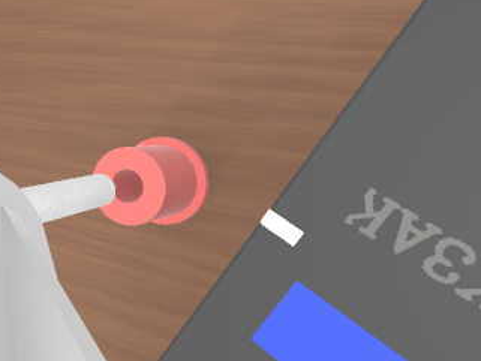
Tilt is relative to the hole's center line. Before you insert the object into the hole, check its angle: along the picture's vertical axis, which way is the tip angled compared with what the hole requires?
Up
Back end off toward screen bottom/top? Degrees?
Toward screen bottom, 2°
